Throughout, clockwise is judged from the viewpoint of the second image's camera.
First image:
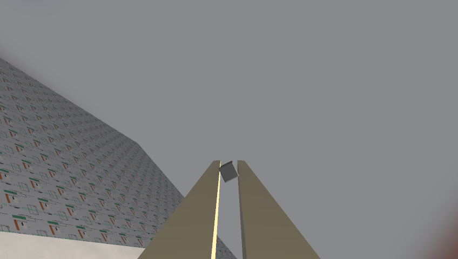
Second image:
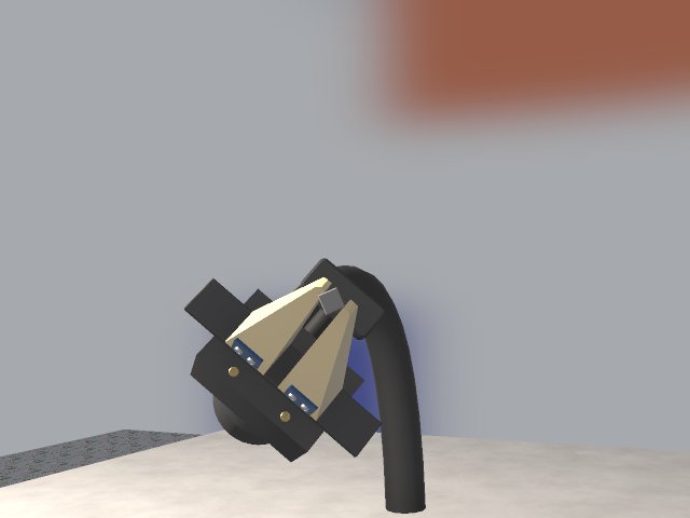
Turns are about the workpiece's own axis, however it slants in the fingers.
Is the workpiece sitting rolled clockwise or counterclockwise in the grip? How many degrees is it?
26° clockwise
